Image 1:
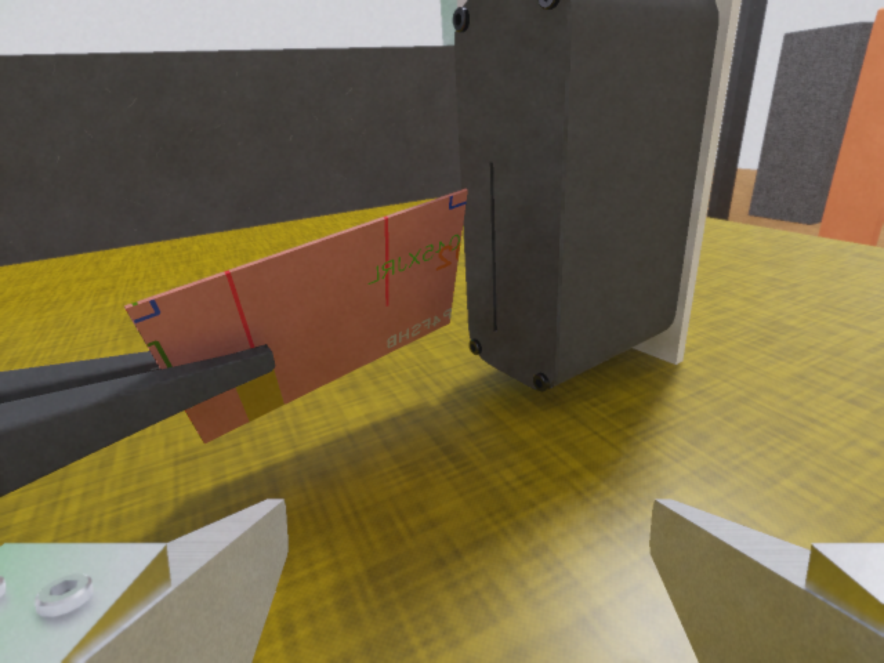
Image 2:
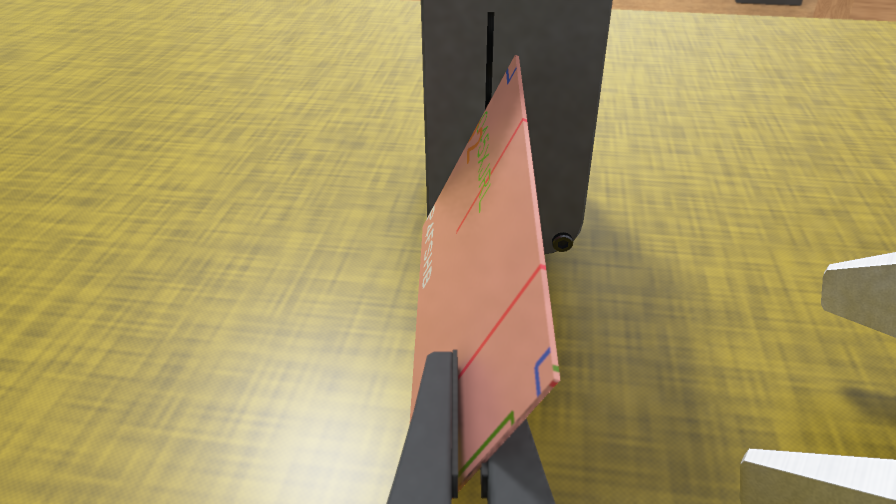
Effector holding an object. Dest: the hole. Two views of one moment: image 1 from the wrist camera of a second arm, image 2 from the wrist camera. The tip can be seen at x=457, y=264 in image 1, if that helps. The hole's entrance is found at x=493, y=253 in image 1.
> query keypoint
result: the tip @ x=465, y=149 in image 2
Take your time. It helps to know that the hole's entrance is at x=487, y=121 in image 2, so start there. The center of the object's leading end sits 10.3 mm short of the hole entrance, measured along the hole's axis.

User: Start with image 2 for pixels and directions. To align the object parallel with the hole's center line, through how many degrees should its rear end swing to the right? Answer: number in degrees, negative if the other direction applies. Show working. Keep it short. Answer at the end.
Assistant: Tip at x=465, y=149
50 mm back along its center line: x=466, y=301
If it were straight, that would be at x=468, y=277
The difference has a component of 3.7 px to the left
At about 5.4 px/mm, that's 3.7 / 5.4 = 0.7 mm
Its rear end leans asin(0.7 / 50) = 1° that way, so its tip points to the right
=> 1
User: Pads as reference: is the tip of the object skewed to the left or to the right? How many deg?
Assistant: 0°
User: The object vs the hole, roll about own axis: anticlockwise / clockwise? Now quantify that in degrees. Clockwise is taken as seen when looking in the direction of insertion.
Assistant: 24° clockwise
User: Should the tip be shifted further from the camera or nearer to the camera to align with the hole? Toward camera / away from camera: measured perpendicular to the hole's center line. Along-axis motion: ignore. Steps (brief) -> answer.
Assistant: Image 2: tip at x=465, y=149, hole at x=487, y=121
Image 1: tip at x=457, y=264, hole at x=493, y=253
Let g be the gap along the axis, d the offset away from image 2's camera, and s the offset to the right in image 2
s ≈ -5.7 mm
In image 2 it looks 6.1 mm out along the axis: 0.43 g + 0.9 d + 0.03 s = 6.1
In image 1 it looks 11.9 mm out along the axis: 0.78 g + 0.18 d - 0.59 s = 11.9
Solving: g = 10.5 mm, d = 2.0 mm
=> Nearer
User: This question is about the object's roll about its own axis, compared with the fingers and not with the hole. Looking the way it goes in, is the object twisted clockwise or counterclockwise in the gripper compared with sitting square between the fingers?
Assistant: It's twisted clockwise in the gripper.
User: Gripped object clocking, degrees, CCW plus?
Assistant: -24°
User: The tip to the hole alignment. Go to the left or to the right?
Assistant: Right
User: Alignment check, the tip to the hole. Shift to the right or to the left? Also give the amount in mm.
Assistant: 5.7 mm right
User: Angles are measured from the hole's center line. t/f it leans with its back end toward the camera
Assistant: false
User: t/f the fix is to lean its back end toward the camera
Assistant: true
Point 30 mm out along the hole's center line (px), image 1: x=413, y=276
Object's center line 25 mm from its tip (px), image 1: x=389, y=293
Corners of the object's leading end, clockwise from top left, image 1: x=465, y=192, x=467, y=194, x=450, y=320, x=449, y=319
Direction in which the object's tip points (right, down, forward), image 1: [0.80, -0.40, 0.44]
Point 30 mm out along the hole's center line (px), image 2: x=492, y=182
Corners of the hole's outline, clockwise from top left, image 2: x=487, y=15, x=494, y=15, x=487, y=210, x=482, y=210
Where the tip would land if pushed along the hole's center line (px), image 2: x=465, y=130
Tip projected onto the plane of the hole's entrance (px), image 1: x=482, y=257
